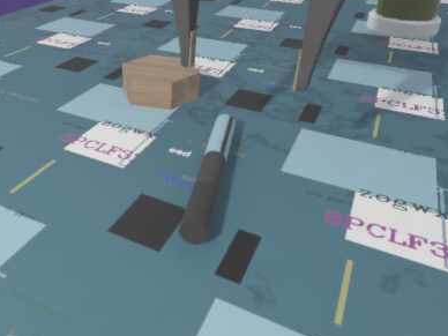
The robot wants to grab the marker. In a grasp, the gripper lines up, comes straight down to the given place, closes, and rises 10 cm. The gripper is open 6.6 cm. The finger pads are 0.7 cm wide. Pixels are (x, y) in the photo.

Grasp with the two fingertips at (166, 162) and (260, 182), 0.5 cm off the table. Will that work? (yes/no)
yes
